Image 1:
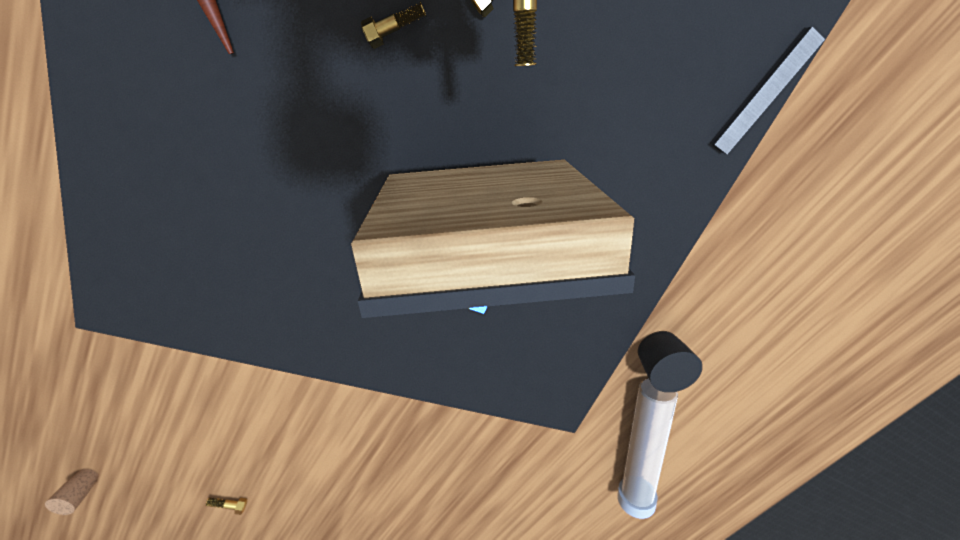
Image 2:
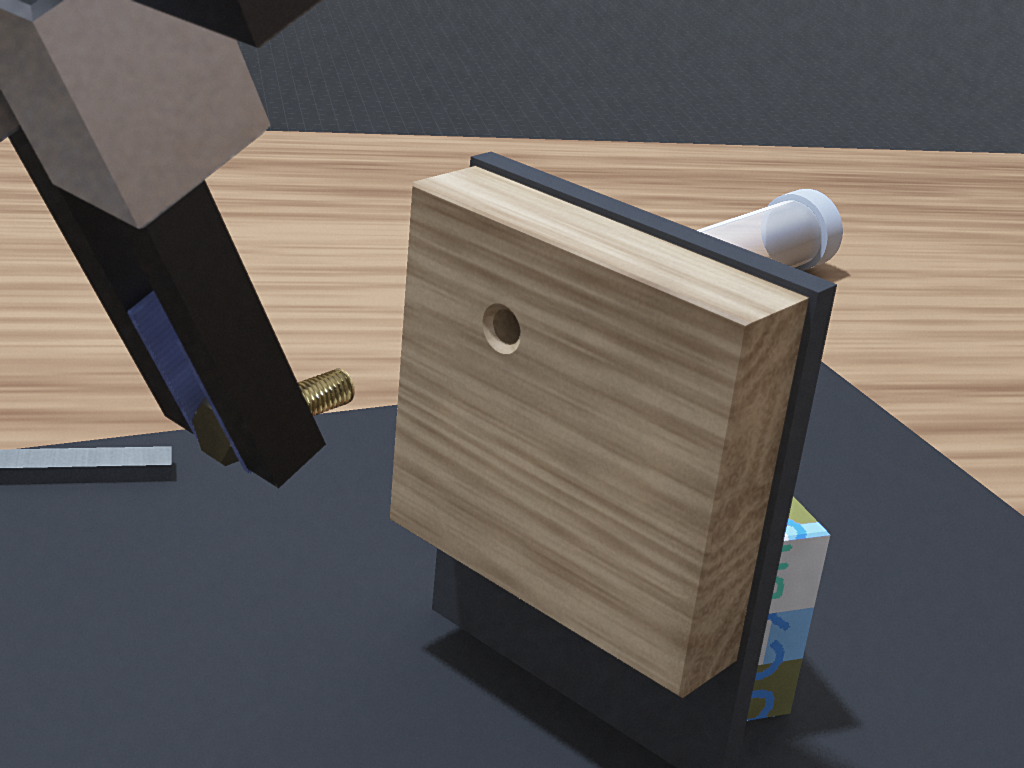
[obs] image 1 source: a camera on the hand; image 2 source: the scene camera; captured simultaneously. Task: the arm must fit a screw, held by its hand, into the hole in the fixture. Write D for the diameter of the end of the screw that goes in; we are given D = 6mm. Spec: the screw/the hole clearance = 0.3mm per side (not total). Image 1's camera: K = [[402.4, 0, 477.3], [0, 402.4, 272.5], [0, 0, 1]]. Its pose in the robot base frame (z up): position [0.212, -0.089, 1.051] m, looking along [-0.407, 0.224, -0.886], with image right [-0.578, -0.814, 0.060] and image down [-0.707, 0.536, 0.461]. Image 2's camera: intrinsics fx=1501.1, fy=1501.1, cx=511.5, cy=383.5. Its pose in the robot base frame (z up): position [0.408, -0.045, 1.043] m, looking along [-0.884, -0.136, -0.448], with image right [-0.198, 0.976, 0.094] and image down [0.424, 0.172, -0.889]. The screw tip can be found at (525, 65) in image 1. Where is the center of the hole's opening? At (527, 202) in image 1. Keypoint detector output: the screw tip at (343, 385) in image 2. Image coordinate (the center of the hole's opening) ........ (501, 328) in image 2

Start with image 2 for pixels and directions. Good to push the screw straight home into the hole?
Yes. It's lined up and straight, so slide it straight in.
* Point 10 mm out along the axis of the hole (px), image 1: (526, 169)
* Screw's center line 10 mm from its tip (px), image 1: (525, 20)
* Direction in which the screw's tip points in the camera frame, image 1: [0.06, 0.88, 0.46]
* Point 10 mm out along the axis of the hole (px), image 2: (462, 343)
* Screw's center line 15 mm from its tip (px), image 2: (269, 412)
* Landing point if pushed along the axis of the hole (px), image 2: (501, 328)
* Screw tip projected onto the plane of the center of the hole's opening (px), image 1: (527, 202)
